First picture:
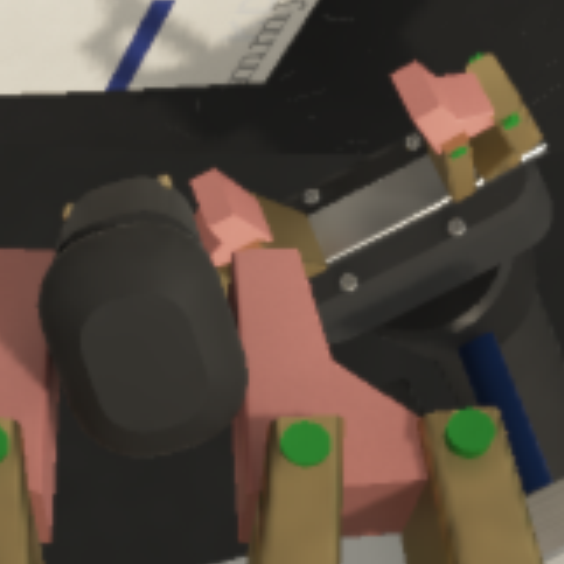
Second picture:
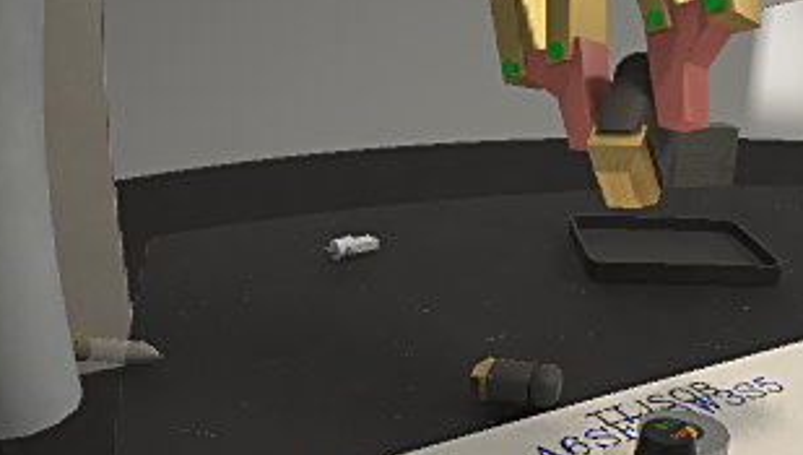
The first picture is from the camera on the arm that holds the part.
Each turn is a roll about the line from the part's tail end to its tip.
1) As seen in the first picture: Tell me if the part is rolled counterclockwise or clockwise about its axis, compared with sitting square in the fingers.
Counterclockwise

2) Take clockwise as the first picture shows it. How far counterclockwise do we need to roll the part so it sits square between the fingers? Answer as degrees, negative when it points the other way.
-17
